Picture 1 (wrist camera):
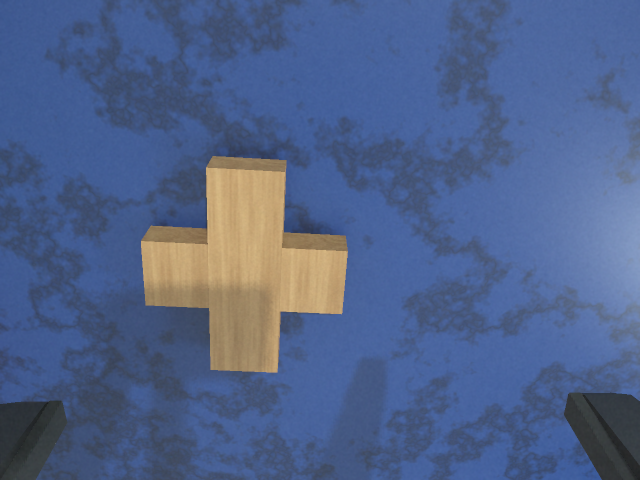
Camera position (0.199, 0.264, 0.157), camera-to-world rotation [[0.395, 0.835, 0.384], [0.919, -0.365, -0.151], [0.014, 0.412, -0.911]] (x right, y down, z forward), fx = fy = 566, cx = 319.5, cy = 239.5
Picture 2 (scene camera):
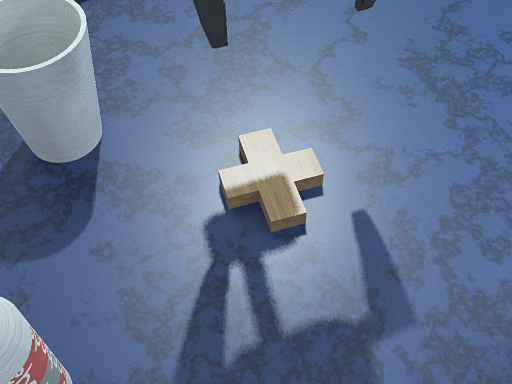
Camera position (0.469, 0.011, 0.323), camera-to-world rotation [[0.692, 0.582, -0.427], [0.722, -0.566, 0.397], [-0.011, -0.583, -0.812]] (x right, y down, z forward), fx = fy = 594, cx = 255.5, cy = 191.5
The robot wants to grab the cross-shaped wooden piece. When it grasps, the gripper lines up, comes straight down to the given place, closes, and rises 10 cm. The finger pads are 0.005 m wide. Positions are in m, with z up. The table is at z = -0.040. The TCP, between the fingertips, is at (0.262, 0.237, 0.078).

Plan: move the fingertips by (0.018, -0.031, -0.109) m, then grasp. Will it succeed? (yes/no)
yes
